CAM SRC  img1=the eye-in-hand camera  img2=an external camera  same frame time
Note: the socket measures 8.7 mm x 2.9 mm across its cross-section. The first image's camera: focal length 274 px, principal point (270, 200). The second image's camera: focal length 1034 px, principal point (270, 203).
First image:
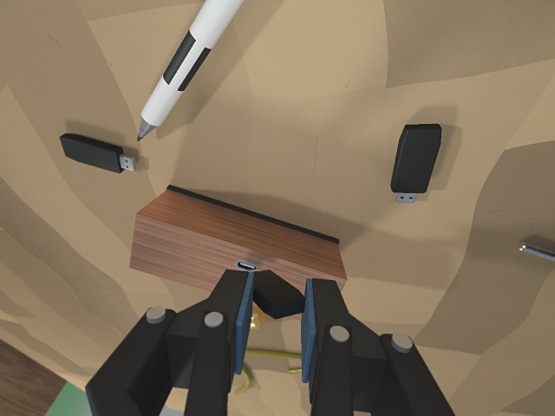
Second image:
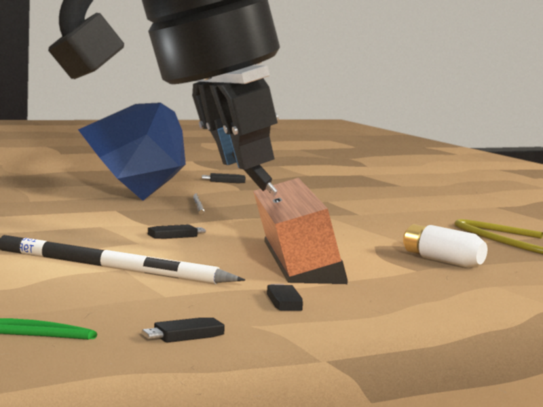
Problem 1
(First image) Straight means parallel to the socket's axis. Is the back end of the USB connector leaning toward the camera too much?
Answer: Yes

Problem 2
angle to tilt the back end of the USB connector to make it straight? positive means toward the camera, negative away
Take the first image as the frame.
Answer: -25°

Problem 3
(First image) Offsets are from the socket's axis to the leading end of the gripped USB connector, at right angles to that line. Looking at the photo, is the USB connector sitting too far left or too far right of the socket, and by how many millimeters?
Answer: Too far right, 1.6 mm

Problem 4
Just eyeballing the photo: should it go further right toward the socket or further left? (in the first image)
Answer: It should go further left.

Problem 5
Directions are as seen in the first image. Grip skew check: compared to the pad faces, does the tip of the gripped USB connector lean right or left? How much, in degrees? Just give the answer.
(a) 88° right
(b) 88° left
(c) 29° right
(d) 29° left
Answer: d

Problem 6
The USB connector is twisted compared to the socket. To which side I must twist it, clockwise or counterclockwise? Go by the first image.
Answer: Clockwise

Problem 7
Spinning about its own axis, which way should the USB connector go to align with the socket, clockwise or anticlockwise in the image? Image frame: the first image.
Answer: It should go clockwise.

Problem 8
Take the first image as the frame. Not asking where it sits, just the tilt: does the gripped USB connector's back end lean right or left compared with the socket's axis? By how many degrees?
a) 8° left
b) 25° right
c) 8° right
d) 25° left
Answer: b

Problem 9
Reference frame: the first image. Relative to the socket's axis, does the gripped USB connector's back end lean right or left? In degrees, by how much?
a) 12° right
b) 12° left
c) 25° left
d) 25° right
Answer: d

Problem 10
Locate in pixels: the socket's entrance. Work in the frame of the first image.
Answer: (246, 266)

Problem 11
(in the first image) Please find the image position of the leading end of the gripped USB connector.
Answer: (248, 272)

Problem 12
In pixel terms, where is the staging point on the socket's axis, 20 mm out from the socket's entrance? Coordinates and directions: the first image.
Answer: (238, 298)

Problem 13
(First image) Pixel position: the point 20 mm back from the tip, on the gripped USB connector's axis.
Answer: (268, 289)

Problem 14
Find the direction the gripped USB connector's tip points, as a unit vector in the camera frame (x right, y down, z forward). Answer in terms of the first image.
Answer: [-0.43, -0.07, 0.90]

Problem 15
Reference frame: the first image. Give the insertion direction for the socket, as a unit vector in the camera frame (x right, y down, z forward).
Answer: [0.09, -0.37, 0.93]

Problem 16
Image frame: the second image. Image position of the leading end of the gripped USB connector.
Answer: (275, 194)

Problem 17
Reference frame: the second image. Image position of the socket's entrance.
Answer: (277, 200)

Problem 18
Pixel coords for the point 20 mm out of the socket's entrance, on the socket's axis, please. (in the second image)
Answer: (268, 167)

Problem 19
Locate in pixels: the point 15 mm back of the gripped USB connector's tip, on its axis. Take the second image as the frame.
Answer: (258, 175)

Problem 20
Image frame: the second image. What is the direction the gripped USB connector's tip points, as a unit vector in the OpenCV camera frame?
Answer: [0.65, 0.74, -0.17]

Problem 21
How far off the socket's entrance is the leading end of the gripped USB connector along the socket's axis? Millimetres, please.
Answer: 3.6 mm

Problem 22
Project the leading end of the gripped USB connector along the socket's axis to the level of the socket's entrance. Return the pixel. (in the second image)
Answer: (277, 199)

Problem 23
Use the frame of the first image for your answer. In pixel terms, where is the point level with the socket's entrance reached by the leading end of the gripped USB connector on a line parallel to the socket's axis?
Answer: (250, 267)
